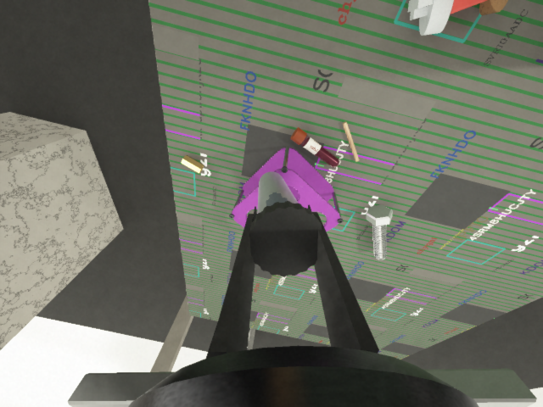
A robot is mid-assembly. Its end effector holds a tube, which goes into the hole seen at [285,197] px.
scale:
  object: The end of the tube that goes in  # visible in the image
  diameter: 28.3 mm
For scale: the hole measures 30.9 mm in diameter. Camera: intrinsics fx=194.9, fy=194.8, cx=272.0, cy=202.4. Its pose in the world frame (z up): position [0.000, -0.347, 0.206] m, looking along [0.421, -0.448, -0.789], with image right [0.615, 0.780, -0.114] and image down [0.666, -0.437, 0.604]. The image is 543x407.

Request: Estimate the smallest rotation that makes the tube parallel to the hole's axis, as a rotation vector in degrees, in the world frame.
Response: [20, 10, 0]
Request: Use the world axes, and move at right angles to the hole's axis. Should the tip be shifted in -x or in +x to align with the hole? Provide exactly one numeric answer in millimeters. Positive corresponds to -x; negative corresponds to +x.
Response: -26
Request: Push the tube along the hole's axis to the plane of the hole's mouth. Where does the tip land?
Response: x=272, y=181
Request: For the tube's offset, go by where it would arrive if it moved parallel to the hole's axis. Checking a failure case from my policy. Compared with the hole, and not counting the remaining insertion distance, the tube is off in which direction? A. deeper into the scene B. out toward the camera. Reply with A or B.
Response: B
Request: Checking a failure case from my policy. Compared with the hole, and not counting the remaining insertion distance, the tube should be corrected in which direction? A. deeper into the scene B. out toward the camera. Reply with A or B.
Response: A
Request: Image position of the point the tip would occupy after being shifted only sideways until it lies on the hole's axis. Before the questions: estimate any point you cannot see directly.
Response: x=285, y=199
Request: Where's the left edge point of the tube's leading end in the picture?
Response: x=260, y=182
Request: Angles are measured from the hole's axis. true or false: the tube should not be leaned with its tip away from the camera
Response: true
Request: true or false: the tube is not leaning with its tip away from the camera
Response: false
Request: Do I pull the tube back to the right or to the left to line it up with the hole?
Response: right
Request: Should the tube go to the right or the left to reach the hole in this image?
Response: The right
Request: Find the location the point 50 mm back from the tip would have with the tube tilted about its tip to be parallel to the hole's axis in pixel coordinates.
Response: x=265, y=213
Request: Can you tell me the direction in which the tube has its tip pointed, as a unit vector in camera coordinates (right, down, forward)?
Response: [-0.06, -0.29, 0.95]
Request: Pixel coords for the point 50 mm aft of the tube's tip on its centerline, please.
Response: x=274, y=196
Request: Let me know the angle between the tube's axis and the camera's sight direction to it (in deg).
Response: 12°
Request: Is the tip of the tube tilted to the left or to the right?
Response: The tip is tilted to the left.
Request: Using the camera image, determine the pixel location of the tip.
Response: x=271, y=184
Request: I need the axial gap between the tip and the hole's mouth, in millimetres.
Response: 6 mm
